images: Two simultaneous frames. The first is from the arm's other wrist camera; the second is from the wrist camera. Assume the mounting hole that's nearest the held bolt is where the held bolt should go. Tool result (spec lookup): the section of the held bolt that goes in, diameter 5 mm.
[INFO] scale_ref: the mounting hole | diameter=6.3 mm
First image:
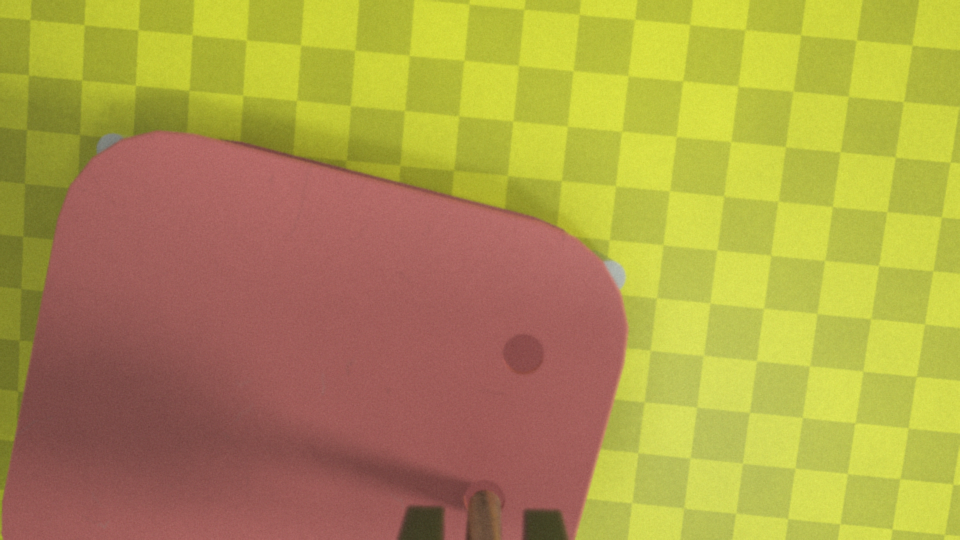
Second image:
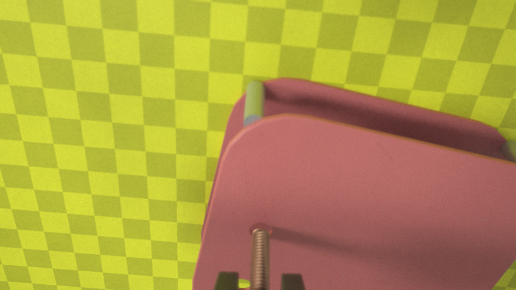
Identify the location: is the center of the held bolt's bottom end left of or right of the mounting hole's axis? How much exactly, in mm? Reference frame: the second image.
0.0 mm

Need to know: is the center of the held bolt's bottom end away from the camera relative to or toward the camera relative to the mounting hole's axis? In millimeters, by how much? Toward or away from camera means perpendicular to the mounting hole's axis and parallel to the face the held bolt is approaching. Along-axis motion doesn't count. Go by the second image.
0.3 mm toward

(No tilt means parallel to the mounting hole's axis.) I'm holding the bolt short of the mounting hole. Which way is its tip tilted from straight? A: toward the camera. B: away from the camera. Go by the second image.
A
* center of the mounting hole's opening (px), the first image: (484, 499)
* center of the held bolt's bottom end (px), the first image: (484, 505)
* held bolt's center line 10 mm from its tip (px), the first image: (483, 530)
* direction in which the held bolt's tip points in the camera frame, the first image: [0.02, -0.06, 1.00]
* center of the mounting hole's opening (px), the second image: (260, 230)
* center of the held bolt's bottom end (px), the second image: (260, 234)
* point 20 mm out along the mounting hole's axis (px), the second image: (259, 289)
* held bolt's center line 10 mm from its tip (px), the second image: (260, 262)
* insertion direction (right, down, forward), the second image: [0.03, -0.53, 0.85]
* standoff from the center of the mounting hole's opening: 1.5 mm
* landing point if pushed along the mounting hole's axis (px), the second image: (260, 230)
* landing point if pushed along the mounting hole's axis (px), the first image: (484, 501)
